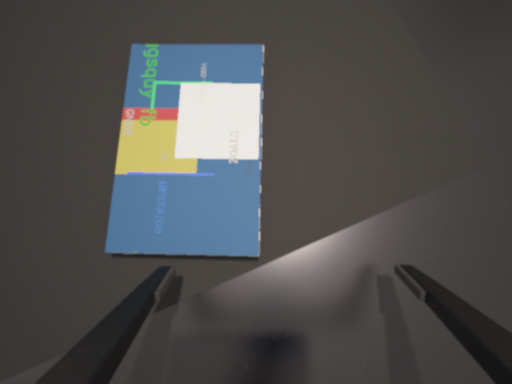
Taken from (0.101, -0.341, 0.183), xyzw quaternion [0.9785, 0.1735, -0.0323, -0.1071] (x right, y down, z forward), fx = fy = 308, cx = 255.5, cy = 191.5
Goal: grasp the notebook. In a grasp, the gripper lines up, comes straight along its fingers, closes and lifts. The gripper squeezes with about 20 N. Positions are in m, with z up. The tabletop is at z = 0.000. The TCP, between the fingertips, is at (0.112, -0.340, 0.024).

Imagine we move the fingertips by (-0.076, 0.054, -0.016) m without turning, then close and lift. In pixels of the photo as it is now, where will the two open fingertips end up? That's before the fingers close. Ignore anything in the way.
(106, 139) and (282, 136)

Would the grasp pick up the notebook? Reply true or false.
true

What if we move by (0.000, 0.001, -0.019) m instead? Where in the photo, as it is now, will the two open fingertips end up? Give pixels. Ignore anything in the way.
(186, 266) and (380, 265)
